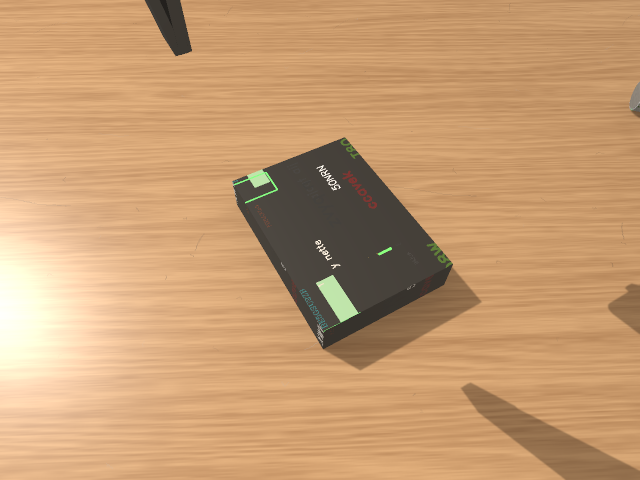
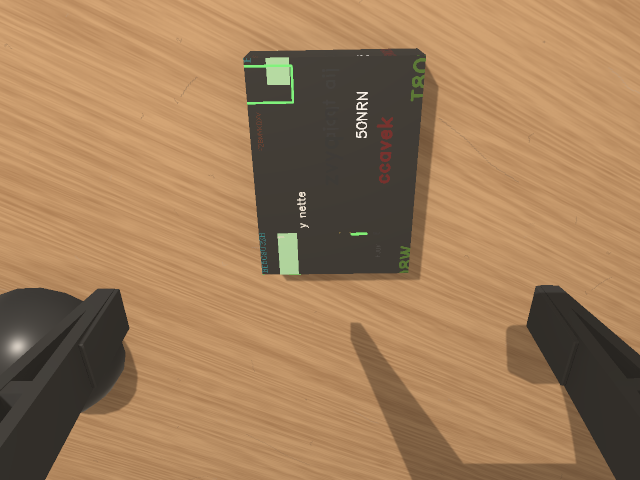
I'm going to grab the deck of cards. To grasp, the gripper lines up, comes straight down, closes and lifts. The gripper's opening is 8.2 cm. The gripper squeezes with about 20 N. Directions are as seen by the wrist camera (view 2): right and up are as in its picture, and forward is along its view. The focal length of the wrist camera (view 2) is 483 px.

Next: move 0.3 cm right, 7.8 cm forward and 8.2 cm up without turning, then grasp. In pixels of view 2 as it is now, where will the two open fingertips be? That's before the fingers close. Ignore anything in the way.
(218, 53) and (444, 50)

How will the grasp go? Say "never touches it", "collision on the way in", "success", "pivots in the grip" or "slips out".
success
